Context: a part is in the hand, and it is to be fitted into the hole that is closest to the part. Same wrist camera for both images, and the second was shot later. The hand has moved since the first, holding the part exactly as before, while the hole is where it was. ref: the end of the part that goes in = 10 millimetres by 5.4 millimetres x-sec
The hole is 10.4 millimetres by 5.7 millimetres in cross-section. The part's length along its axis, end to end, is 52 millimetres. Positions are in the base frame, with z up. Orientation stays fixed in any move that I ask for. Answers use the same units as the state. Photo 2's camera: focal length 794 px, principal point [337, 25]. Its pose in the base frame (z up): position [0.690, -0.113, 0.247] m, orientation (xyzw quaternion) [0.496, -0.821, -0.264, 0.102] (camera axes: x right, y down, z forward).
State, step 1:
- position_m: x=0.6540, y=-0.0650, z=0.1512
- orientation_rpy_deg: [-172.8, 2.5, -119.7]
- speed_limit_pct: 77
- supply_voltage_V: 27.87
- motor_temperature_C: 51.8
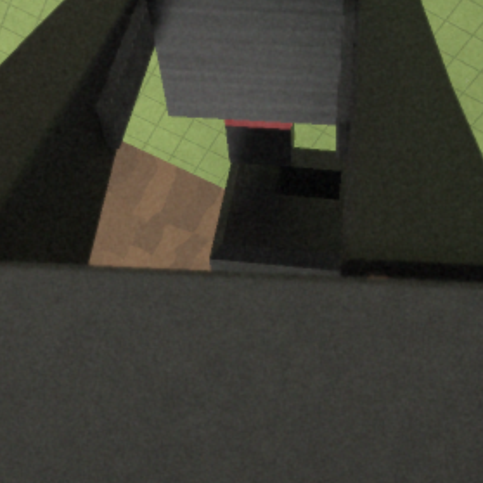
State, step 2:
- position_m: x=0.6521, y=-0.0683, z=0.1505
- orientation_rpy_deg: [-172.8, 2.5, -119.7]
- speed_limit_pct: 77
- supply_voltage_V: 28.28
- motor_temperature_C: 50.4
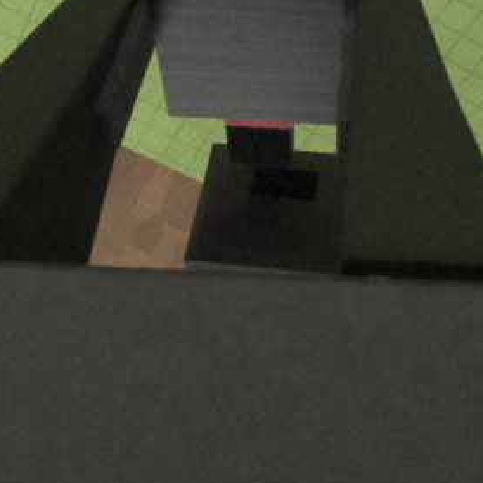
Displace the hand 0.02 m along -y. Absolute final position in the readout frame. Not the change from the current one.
x=0.6521, y=-0.0883, z=0.1505
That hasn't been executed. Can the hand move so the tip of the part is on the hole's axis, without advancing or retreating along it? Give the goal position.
x=0.6495, y=-0.0715, z=0.1534
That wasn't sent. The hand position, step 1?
x=0.6540, y=-0.0650, z=0.1512
